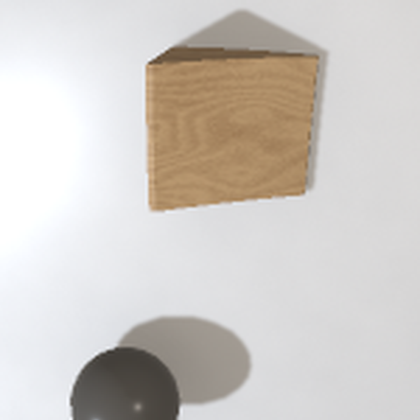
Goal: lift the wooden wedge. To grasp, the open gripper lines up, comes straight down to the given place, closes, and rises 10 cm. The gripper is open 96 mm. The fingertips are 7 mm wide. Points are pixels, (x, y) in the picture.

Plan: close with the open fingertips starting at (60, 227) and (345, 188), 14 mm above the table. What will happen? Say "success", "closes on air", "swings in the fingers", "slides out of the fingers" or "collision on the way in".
slides out of the fingers
